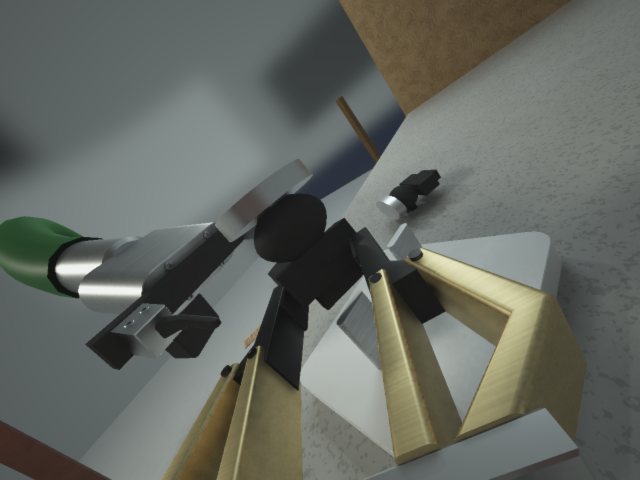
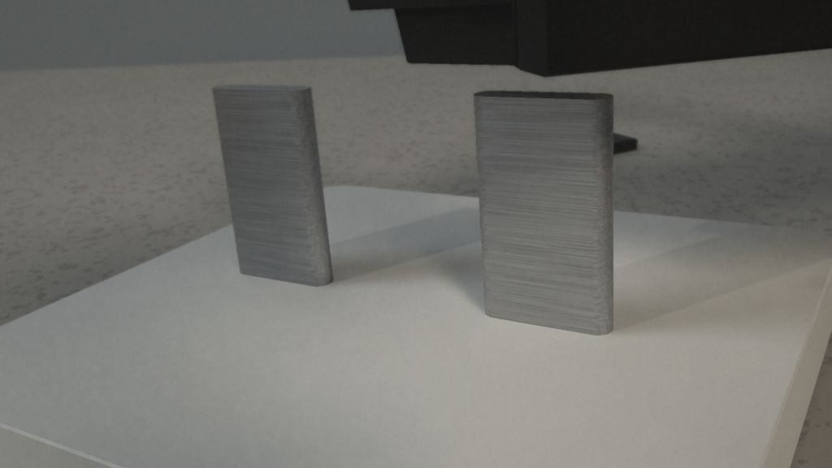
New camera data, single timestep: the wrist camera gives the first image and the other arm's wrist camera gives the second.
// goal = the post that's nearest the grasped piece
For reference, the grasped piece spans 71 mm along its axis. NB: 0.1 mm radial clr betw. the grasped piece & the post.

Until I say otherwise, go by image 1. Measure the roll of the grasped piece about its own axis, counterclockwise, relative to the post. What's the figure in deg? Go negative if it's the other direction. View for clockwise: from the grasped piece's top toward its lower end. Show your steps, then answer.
Across its lower end, its midline runs from (325, 308) to (363, 270)
Matched to the post, that would run from (328, 309) to (360, 270)
So it's rolled about 15° clockwise
Answer: -15

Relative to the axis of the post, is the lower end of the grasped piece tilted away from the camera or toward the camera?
toward

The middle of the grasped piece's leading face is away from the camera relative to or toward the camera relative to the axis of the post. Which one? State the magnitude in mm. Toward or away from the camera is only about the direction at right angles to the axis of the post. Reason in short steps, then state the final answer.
Image 1: lower end at (344, 289), post at (349, 306)
Image 2: lower end at (496, 52), post at (540, 94)
Let g be the gap along the axis, d the offset away from image 1's camera, and s the offset to the right in image 1
s ≈ 4.5 mm
In image 1 it looks 8.9 mm out along the axis: 0.84 g + 0.54 d - 0.01 s = 8.9
In image 2 it looks -6.9 mm across the axis (right is positive): -0.75 d - 0.66 s = -6.9
Solving: g = 7.3 mm, d = 5.2 mm
Answer: away, 5.2 mm

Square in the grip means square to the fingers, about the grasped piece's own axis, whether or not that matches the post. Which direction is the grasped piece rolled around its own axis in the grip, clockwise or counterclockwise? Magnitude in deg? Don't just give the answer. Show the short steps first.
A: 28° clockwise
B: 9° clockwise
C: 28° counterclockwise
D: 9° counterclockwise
Across its lower end, its midline runs from (325, 308) to (363, 270)
Square in the fingers, that would run from (324, 304) to (366, 272)
So it's rolled about 28° counterclockwise
Answer: C

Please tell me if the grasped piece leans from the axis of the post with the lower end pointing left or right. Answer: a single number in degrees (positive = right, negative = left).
0
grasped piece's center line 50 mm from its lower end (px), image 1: (285, 221)
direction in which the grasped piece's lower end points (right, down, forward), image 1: [0.65, 0.75, 0.10]
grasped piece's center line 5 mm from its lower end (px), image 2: (490, 22)
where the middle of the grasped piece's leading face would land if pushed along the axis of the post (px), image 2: (498, 97)
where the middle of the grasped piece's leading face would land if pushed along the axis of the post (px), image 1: (352, 297)
